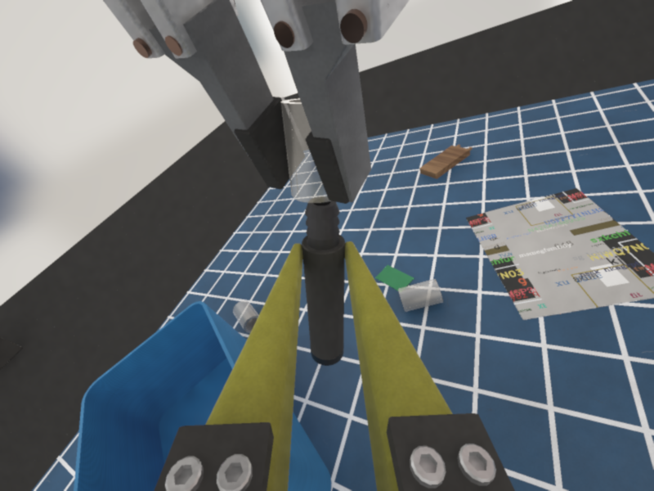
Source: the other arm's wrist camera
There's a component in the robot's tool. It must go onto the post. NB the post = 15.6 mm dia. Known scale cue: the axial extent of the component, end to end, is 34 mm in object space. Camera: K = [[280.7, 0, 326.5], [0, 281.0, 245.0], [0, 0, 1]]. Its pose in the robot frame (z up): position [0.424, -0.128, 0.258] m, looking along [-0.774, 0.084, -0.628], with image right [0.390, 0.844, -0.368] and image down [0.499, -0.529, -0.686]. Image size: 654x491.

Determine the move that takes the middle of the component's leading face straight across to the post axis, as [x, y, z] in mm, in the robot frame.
[-4.8, 3.3, -1.4]
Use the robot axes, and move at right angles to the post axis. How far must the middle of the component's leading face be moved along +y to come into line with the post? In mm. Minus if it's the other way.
3.3
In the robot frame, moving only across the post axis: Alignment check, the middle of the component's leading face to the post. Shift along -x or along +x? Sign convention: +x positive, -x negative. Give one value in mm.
-4.8
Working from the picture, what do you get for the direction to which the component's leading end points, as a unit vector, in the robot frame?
[0.03, -0.37, -0.93]
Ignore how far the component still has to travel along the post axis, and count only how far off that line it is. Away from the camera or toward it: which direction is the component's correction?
Away from the camera.
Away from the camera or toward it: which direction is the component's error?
Toward the camera.
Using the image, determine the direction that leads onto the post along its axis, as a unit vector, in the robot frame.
[0.00, -0.38, -0.93]
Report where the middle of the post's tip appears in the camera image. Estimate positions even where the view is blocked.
[321, 202]
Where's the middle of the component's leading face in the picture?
[317, 193]
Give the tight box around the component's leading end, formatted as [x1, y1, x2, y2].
[291, 184, 343, 203]
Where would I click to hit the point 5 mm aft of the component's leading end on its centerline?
[316, 181]
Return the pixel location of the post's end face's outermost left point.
[308, 202]
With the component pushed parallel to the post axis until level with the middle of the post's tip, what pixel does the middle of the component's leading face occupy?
[318, 208]
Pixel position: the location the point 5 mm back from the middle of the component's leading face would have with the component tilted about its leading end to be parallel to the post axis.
[317, 181]
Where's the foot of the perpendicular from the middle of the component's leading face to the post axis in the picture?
[321, 187]
